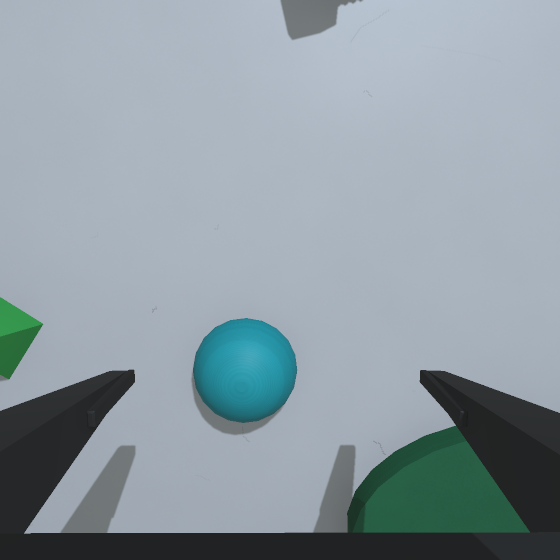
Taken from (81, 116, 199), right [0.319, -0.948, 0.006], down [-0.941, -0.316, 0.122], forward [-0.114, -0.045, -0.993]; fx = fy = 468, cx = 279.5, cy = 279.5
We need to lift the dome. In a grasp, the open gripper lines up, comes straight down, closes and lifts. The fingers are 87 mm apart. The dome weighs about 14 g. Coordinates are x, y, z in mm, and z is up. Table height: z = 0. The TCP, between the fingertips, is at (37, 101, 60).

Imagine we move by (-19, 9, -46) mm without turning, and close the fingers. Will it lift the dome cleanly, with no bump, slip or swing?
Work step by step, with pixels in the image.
Open fingertips: (134, 374) and (348, 374)
Their height above the table: 14 mm
Way in: clear.
The fingers overlap it by 8 mm from their tips.
They meet a corner or a slope.
That's too steep for friction to hold.
Answer: No
